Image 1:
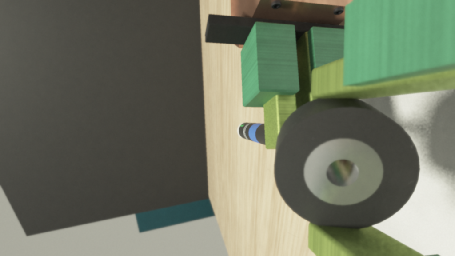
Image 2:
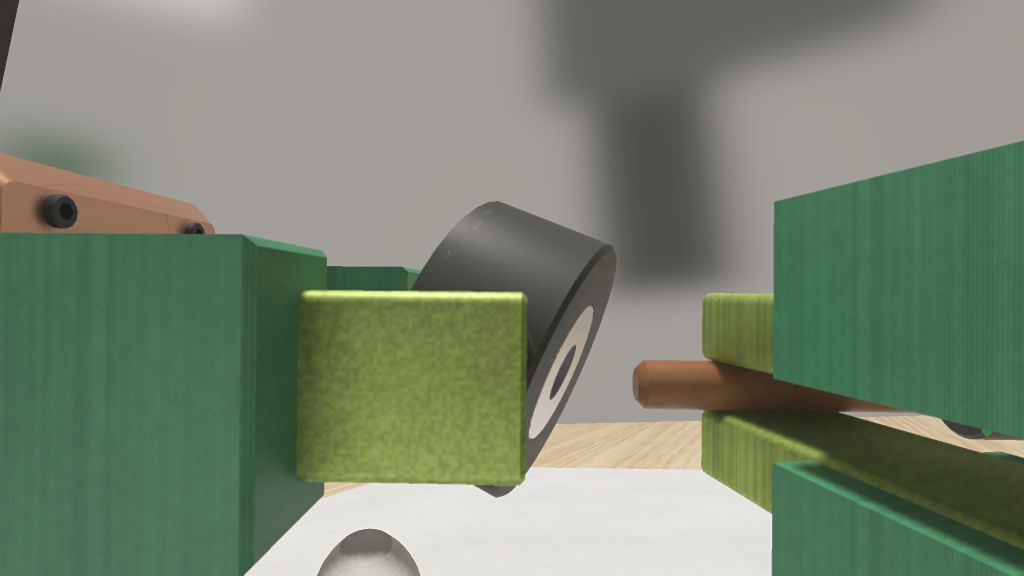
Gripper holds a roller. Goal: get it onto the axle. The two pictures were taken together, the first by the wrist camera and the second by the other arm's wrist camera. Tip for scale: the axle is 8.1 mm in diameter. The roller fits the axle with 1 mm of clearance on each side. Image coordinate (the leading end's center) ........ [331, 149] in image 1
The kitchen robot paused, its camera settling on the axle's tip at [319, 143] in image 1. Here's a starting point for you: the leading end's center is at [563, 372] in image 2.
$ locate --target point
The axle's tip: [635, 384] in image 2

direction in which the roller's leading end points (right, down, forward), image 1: [0.21, -0.29, 0.93]
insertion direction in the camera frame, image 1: [-0.18, -0.04, 0.98]
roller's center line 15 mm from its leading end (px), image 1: [338, 165]
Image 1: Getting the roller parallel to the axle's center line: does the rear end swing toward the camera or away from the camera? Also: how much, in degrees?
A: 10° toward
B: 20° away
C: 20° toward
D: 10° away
B
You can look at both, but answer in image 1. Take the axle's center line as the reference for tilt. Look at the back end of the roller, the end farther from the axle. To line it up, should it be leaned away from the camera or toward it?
Away
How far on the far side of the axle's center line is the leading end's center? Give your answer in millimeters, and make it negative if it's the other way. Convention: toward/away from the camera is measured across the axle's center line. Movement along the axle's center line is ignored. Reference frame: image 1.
-1.4
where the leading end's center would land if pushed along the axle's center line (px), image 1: [316, 146]
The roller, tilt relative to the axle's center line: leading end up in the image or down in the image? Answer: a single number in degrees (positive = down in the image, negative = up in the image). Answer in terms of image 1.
-19
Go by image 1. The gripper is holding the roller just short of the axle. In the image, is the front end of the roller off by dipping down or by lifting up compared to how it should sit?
up
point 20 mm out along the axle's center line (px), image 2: [514, 382]
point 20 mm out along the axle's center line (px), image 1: [348, 149]
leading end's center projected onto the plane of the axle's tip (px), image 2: [633, 373]
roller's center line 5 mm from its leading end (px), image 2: [536, 359]
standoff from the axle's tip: 11.8 mm
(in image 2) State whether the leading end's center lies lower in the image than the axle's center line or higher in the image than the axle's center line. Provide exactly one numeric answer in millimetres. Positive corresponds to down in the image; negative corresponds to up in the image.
-1.8
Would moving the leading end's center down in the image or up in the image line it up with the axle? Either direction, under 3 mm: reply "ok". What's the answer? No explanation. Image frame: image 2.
ok
